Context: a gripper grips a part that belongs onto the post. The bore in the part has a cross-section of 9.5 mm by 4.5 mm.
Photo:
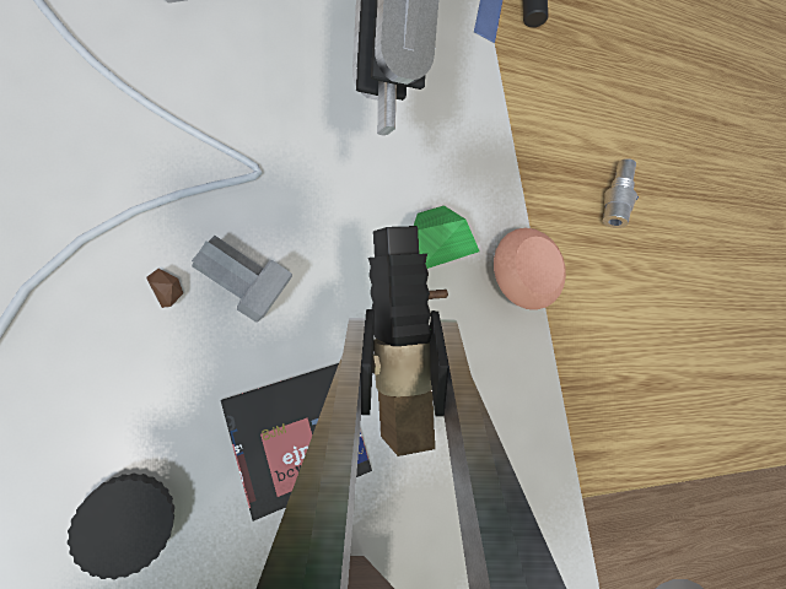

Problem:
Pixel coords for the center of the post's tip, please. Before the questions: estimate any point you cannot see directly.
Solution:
(386, 131)

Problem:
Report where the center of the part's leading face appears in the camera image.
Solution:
(394, 228)

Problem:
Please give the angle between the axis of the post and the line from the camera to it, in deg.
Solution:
71

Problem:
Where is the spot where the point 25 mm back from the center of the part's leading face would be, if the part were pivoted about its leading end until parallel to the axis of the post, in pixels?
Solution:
(392, 309)

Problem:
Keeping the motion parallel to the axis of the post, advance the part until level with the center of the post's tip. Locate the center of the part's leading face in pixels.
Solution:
(396, 128)

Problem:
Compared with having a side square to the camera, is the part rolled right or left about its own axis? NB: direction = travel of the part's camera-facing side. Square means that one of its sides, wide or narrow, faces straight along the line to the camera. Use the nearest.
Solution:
right

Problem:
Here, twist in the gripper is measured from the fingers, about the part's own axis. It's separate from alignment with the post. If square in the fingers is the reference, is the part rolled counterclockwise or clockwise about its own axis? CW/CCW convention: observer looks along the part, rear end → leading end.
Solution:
clockwise

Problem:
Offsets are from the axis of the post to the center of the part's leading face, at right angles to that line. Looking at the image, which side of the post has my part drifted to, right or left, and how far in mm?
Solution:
Right, 3 mm

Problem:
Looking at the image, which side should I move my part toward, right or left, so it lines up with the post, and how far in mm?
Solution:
Left, 3 mm

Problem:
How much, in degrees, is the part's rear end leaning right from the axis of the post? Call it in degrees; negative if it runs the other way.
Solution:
+5

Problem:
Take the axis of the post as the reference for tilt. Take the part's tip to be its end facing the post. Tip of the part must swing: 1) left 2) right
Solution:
2

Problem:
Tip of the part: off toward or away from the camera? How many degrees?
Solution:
Toward, 4°

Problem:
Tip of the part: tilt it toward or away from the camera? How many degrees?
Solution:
Away, 4°

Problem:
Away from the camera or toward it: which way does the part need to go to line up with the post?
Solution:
away
